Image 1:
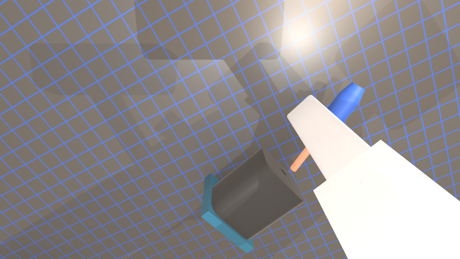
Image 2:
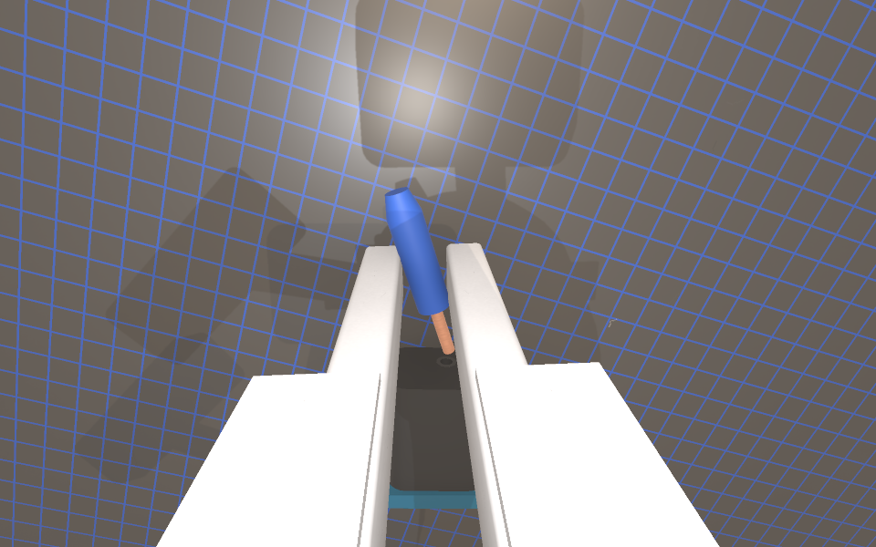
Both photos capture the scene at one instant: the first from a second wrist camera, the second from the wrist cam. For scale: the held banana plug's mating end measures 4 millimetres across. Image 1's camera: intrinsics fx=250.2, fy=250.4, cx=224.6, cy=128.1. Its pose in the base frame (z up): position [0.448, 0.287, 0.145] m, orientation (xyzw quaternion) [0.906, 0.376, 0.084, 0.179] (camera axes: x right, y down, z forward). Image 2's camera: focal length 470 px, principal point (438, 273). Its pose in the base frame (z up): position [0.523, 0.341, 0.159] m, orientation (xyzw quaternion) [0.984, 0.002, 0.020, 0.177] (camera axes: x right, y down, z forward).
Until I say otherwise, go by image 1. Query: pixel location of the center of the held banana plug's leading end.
(292, 170)

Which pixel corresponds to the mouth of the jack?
(283, 172)

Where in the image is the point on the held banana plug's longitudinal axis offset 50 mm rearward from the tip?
(349, 97)

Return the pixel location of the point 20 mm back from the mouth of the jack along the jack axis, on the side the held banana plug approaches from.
(311, 151)

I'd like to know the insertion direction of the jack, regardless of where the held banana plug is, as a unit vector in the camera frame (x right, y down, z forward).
[-0.73, 0.63, 0.25]

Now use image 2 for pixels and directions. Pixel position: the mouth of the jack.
(446, 361)

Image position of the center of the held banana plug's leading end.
(449, 351)

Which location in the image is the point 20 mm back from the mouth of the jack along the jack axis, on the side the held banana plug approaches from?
(449, 308)

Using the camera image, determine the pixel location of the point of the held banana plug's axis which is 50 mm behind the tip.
(403, 213)

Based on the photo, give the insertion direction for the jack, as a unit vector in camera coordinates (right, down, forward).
[-0.04, 0.94, 0.35]

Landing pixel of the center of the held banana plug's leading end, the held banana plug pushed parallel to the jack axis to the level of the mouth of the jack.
(448, 365)

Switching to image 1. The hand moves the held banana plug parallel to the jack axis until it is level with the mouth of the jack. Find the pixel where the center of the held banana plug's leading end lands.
(285, 175)

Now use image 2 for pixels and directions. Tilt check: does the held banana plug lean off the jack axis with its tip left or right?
Right

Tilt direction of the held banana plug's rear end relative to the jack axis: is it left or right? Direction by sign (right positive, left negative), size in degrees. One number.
-18

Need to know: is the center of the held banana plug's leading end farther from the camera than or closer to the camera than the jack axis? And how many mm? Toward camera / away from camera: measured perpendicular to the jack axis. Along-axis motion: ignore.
Closer, 2.4 mm

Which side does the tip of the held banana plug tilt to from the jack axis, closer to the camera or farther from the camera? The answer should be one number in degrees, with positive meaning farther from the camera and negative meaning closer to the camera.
5

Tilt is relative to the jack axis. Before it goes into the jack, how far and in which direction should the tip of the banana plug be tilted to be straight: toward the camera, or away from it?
5° toward the camera

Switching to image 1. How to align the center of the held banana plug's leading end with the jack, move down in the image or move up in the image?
Up

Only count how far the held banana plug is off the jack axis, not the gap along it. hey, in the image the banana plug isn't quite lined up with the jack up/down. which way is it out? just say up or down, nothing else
down
